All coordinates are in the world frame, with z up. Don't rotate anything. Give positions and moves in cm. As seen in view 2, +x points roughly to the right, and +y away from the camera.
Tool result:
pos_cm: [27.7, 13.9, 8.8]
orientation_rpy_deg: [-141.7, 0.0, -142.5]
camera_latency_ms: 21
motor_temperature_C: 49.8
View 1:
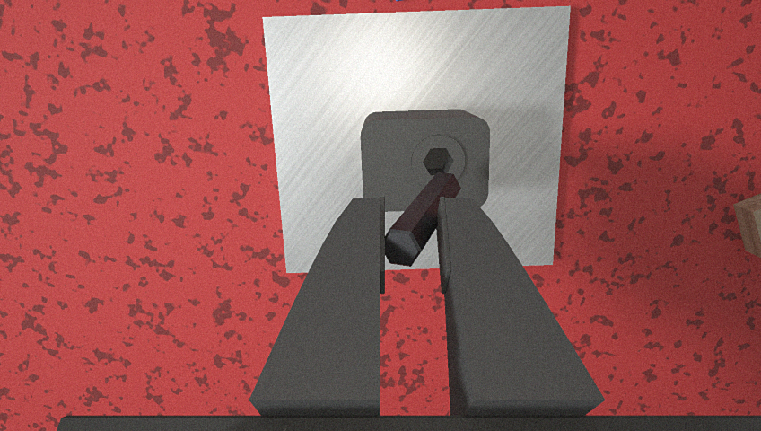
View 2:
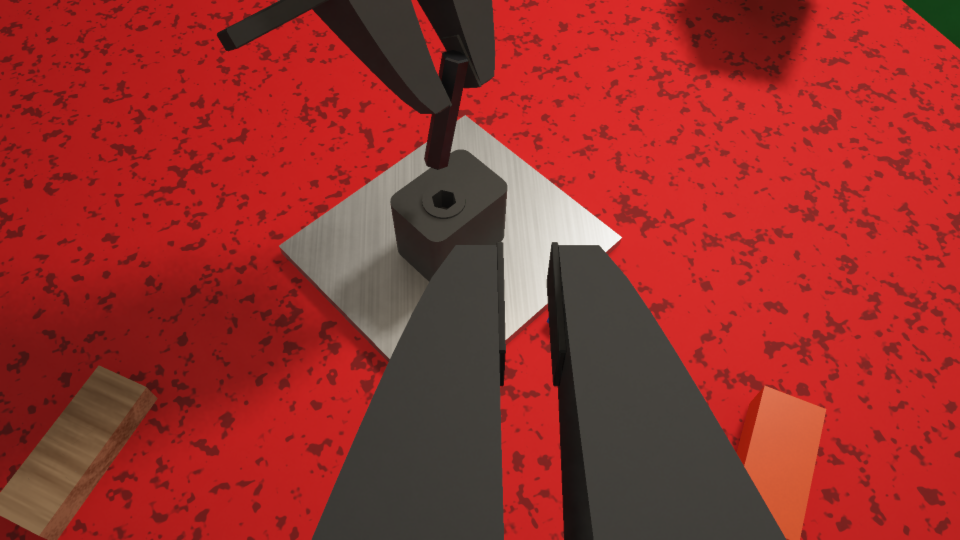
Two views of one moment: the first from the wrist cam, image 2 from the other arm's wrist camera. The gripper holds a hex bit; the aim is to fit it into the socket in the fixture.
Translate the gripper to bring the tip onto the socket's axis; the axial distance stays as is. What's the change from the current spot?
[0.2, -0.3, 0.0]
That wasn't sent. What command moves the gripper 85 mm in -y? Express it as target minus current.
[0.0, -8.5, 0.0]
